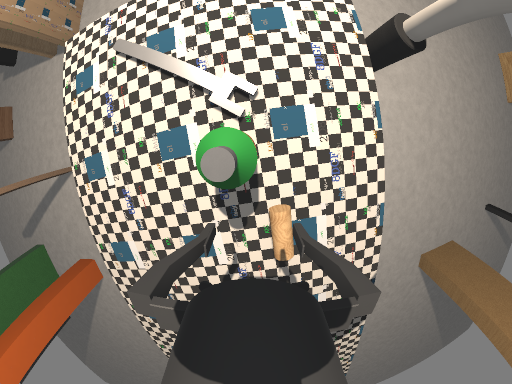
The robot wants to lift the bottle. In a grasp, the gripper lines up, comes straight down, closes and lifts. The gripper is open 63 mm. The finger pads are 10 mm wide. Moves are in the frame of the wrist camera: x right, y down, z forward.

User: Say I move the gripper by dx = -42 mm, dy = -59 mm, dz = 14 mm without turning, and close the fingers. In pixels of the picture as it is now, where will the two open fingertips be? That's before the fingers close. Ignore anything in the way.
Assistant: (174, 160) and (242, 159)

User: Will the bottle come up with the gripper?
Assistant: Yes

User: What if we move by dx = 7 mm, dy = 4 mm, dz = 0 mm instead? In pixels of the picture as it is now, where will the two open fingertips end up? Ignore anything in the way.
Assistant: (223, 233) and (300, 233)

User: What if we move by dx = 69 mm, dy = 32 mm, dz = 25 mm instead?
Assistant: (293, 256) and (351, 252)
